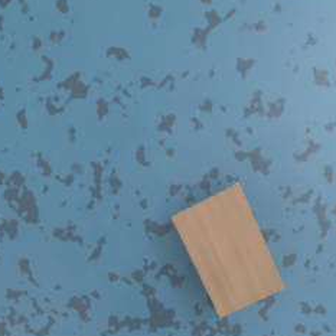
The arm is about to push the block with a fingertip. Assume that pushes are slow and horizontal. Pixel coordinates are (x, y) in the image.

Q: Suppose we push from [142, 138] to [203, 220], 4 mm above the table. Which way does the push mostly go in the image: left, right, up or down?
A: down

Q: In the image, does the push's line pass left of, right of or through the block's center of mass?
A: Through it

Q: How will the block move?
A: It slides along with almost no turn.
